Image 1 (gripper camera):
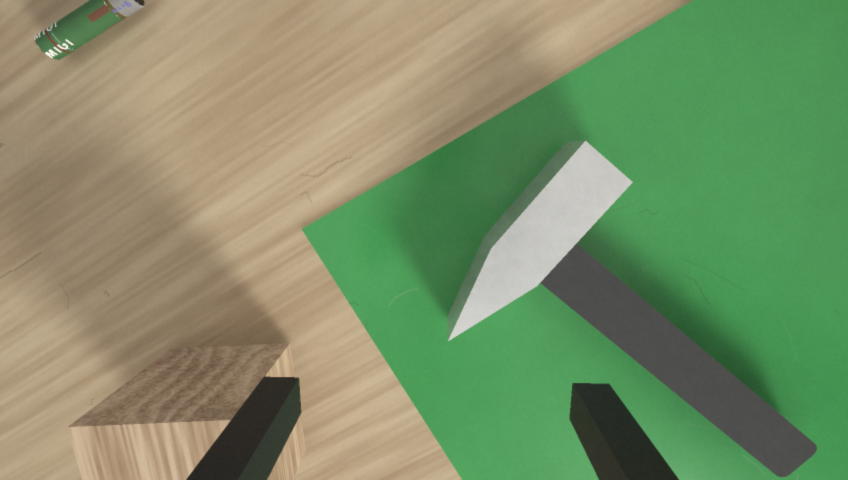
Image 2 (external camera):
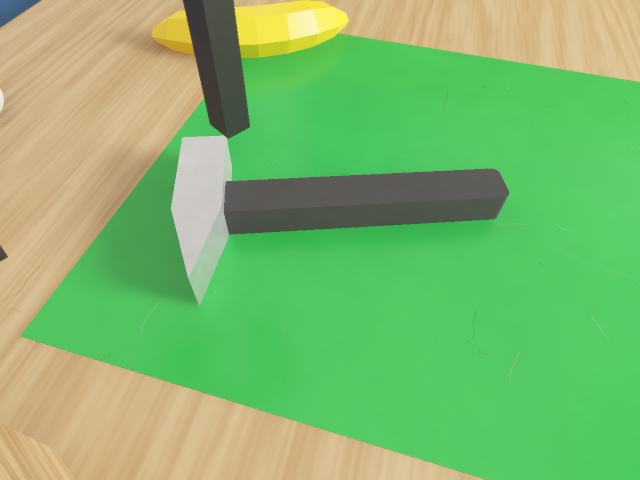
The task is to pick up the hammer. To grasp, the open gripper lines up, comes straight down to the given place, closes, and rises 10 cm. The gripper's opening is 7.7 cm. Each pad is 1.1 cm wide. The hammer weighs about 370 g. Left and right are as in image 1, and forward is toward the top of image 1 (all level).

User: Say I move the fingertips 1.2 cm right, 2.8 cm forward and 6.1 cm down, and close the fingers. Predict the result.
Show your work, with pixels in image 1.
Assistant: Open fingertips: (372, 249) and (558, 251)
Their height above the table: 1.6 cm
Way in: a finger hits the hammer at (569, 246).
Answer: A finger hits the hammer on the way in.
